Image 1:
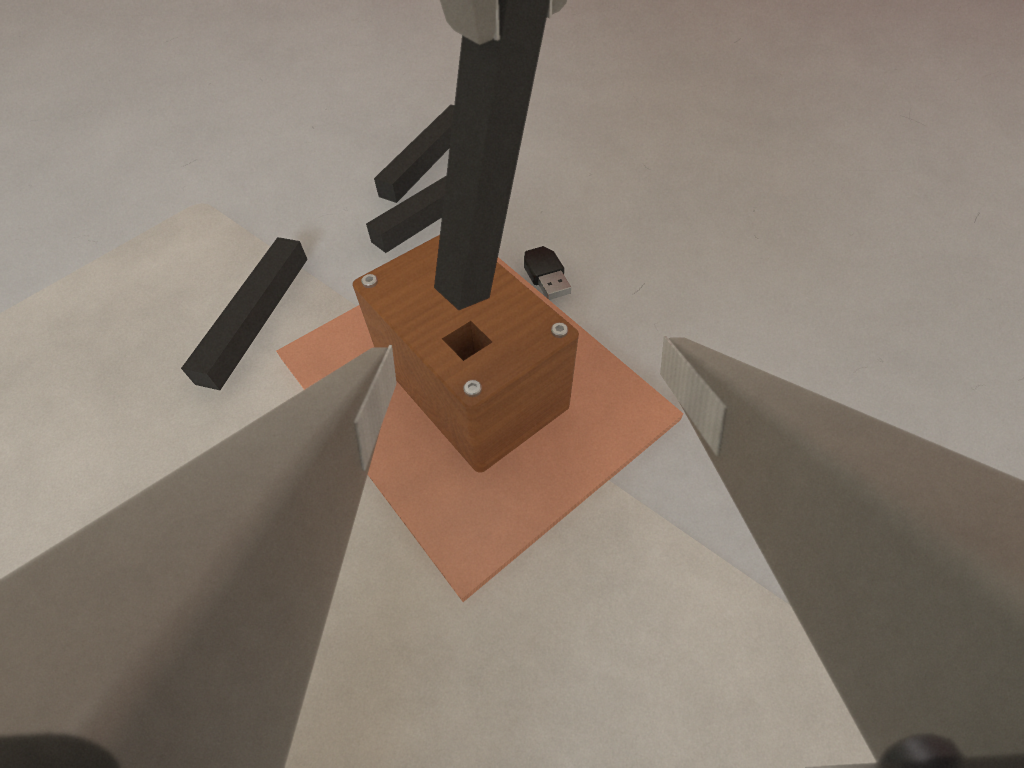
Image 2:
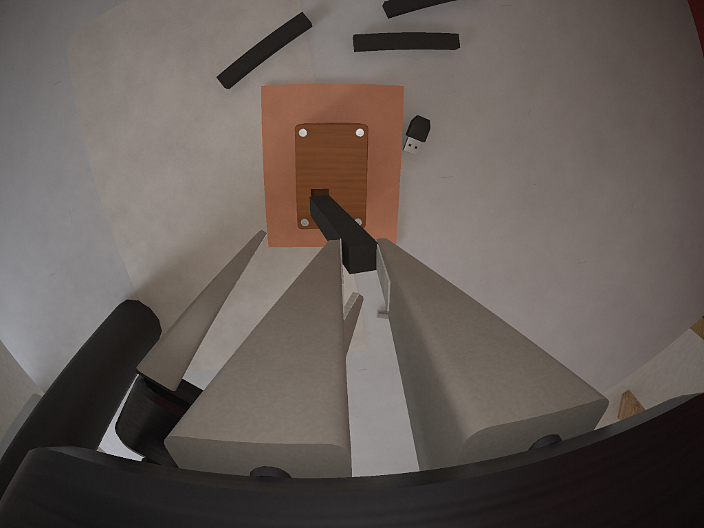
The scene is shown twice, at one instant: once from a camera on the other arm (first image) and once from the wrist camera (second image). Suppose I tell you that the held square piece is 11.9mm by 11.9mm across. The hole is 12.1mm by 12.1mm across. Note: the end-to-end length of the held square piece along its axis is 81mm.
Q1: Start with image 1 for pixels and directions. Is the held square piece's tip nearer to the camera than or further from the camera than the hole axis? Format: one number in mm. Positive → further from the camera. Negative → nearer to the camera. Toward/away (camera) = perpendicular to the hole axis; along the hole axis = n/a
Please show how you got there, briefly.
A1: Image 1: tip at x=461, y=293, hole at x=467, y=340
Image 2: tip at x=319, y=205, hole at x=320, y=197
Let g be the gap along the axis, d the offset away from image 1's camera, and s the offset to the right in image 1
s ≈ 0.3 mm
In image 1 it looks 14.2 mm out along the axis: 0.64 g + 0.77 d = 14.2
In image 2 it looks 4.6 mm out along the axis: 0.24 g - 0.91 d + 0.35 s = 4.6
Solving: g = 21.4 mm, d = 0.7 mm
=> +0.7
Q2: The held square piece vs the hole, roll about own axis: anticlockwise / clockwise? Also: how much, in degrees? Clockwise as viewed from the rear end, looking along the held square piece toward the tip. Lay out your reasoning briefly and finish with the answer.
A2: Across its tip, its midline runs from x=446, y=299 to x=477, y=287
Matched to the hole, that would run from x=445, y=298 to x=477, y=287
So it's rolled about 2° anticlockwise
=> 2° anticlockwise
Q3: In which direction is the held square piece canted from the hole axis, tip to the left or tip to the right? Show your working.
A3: Tip at x=461, y=293
50 mm back along its center line: x=488, y=124
If it were straight, that would be at x=441, y=136
The difference has a component of 48.8 px to the right
At about 4.35 px/mm, that's 48.8 / 4.35 = 11.2 mm
Its rear end leans asin(11.2 / 50) = 13° that way, so its tip points to the left
=> Left
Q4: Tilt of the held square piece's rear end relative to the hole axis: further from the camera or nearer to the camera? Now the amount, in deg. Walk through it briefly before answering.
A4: If it were straight, the held square piece would be seen about 44° from end-on
It's seen about 52° from end-on
Its rear end leans 52 - 44 = 8° further from the camera, so its tip points nearer to the camera
=> 8° further
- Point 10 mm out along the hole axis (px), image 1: x=464, y=320
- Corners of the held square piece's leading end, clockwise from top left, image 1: x=433, y=287, x=464, y=276, x=489, y=298, x=458, y=310
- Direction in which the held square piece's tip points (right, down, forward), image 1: [-0.20, 0.68, 0.71]
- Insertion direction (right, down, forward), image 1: [0.01, 0.57, 0.82]
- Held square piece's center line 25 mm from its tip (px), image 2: x=329, y=217
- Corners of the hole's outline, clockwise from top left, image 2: x=310, y=189, x=329, y=188, x=329, y=206, x=311, y=206
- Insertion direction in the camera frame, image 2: [-0.05, -0.42, 0.91]
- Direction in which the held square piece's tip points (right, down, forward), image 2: [-0.30, -0.41, 0.86]
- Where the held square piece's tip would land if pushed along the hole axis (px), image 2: x=320, y=197
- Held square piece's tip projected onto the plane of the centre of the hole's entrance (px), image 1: x=467, y=338
